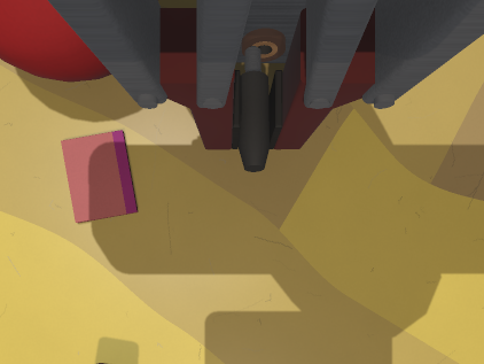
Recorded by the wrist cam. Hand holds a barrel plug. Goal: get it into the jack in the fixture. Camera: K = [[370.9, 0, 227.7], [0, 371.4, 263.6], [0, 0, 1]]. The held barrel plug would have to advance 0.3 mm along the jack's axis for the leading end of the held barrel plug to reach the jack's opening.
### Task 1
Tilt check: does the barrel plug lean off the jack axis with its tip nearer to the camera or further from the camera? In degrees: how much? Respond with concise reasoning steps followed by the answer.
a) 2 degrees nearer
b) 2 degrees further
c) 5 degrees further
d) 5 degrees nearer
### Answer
If it were straight, the barrel plug would be seen about 60° from end-on
It's seen about 55° from end-on
Its rear end leans 60 - 55 = 5° nearer to the camera, so its tip points further from the camera
Answer: c

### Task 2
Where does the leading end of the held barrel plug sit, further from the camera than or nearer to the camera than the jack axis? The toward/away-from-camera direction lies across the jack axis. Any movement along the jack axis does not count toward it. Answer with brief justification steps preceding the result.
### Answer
Tip at (252, 49), jack at (263, 49)
Gap along the axis ≈ 0.3 mm
Pushed straight in, it lands at (252, 48)
Its miss has a component of 1.8 px nearer to the camera
Scale that way ≈ 1.67 px/mm
Offset = 1.8 / 1.67 = 1.1 mm
Answer: Nearer

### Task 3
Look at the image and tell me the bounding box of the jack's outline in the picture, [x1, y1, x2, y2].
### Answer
[255, 44, 272, 54]

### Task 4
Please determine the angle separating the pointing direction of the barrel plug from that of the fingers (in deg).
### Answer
85 degrees

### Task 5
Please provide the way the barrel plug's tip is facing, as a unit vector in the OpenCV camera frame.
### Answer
[-0.01, -1.00, 0.09]
